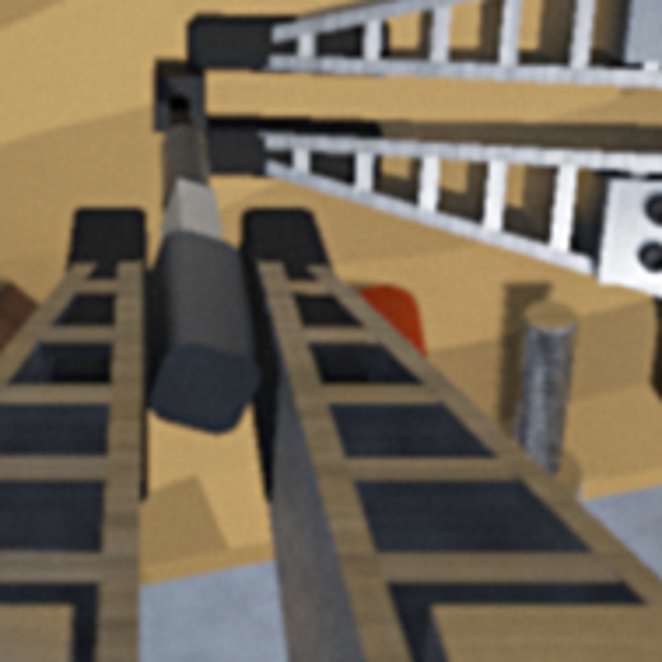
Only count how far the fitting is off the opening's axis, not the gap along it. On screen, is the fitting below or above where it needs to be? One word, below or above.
below

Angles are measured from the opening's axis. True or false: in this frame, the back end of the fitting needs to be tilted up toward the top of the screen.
True

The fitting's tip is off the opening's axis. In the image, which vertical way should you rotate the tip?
Down
